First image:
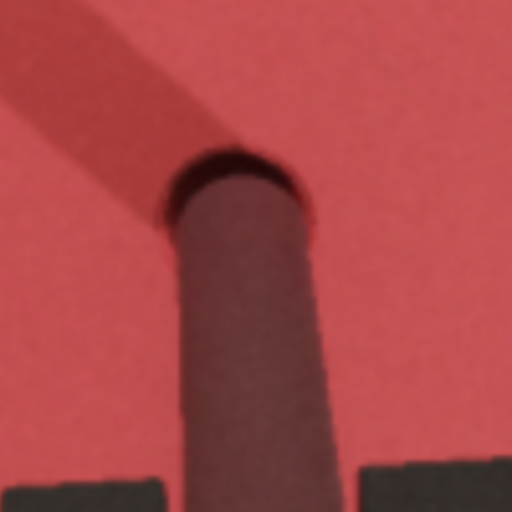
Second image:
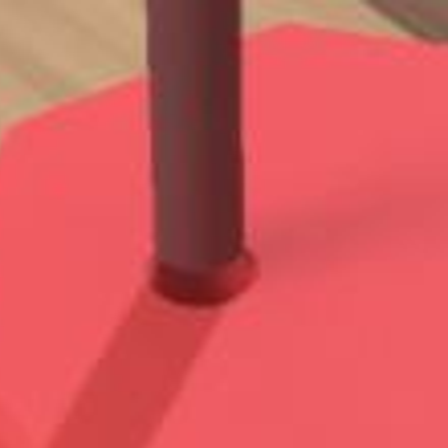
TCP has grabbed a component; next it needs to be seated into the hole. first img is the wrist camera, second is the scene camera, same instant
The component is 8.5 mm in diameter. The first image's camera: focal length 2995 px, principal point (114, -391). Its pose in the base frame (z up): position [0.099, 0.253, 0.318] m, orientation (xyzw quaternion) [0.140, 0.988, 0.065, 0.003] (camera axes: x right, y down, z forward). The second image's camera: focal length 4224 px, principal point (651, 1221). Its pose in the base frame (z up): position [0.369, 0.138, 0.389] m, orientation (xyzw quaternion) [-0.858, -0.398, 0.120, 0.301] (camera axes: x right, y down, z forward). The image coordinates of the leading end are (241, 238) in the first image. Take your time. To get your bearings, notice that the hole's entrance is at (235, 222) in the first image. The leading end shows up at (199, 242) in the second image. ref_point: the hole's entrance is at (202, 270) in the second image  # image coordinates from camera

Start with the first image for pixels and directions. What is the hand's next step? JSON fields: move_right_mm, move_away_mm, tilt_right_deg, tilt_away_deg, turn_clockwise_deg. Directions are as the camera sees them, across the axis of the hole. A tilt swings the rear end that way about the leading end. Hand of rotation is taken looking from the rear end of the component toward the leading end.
{"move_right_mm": -0.3, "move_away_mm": 0.0, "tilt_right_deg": 2, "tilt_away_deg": -1, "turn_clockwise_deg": 0}
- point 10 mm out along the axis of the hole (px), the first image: (243, 275)
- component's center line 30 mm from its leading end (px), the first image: (257, 435)
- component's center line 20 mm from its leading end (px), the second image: (195, 67)
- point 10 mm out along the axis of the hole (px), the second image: (196, 185)
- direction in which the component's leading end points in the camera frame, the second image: [-0.07, 0.60, 0.79]
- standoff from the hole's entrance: 3.2 mm
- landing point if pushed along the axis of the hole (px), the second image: (200, 269)
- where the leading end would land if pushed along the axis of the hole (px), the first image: (239, 222)
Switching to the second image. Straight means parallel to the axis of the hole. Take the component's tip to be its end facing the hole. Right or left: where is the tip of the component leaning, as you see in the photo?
left
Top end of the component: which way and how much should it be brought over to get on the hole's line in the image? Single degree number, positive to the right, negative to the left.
-2°
